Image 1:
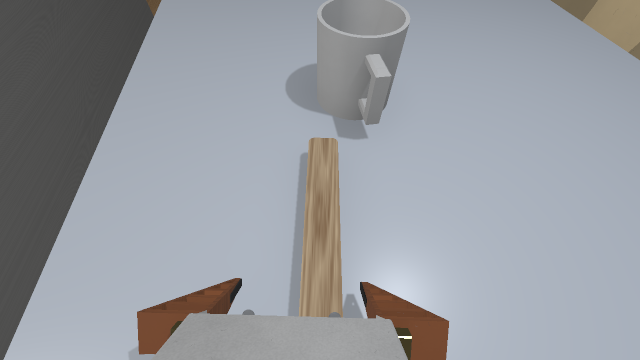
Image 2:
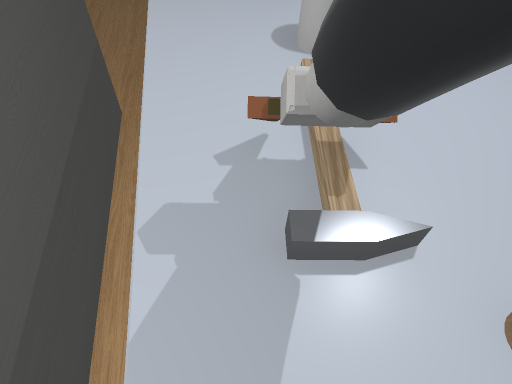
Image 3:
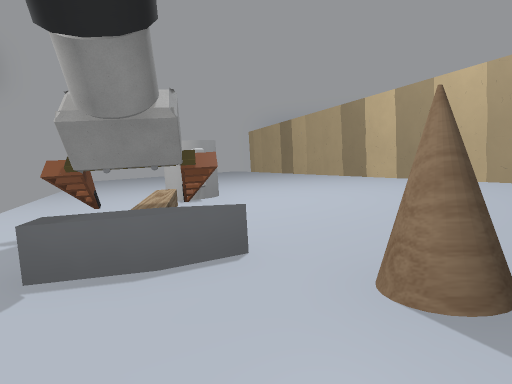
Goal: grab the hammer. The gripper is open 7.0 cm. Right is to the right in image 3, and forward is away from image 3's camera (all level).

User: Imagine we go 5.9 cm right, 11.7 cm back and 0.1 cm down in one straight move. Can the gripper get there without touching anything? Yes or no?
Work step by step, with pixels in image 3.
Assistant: Path of the gripper's tip: (143, 203) to (180, 227)
Height above the table: 1.7 cm to 1.6 cm
After 10.8 cm, a finger hits the hammer at (96, 213).
Answer: No
